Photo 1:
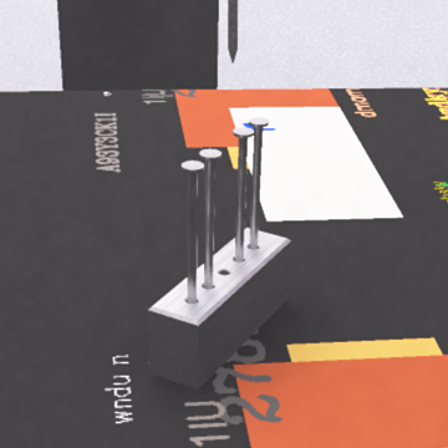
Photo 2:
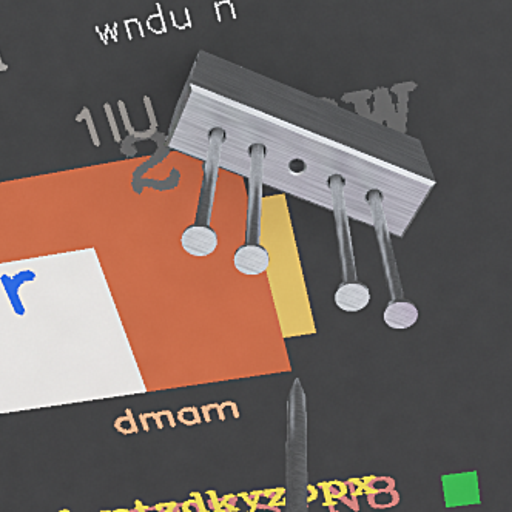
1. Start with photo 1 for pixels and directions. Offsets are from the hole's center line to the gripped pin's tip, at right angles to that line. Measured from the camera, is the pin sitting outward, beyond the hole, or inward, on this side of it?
Inward
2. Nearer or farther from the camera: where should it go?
farther
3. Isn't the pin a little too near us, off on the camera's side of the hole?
Yes
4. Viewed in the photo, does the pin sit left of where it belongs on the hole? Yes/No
No
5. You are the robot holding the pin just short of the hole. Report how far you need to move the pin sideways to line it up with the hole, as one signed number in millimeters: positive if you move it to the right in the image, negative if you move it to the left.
-1 mm
